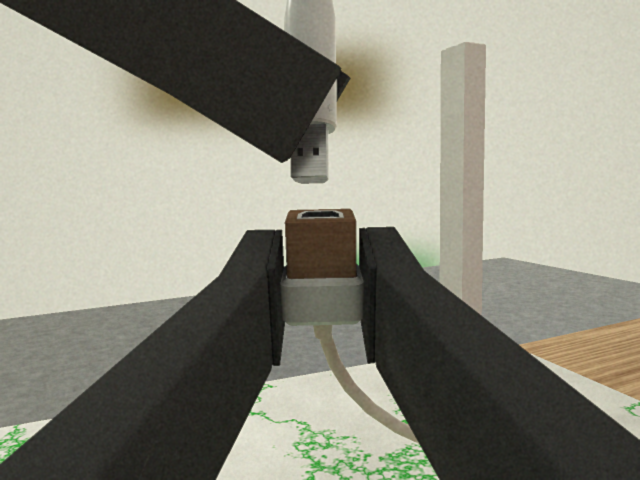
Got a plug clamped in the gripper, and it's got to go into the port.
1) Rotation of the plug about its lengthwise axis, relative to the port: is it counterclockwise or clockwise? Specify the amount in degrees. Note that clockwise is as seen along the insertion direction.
8° clockwise
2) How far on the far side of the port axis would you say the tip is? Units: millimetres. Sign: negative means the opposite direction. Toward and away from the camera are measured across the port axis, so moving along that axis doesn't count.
+0.6
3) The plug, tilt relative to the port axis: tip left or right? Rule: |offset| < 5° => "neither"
neither
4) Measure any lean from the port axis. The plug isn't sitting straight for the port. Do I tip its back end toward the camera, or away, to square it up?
Toward
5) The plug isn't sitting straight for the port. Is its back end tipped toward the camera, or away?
Away
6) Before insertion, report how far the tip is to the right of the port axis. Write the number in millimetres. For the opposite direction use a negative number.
-2.0
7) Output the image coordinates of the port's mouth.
(320, 214)
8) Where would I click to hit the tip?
(310, 180)
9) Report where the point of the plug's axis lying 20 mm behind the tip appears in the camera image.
(310, 95)
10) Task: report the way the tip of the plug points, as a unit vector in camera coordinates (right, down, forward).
[0.01, 1.00, -0.10]
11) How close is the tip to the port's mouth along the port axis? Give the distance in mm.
7.8 mm
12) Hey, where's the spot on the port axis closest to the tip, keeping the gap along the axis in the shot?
(319, 180)
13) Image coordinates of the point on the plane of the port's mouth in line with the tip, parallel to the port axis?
(311, 214)
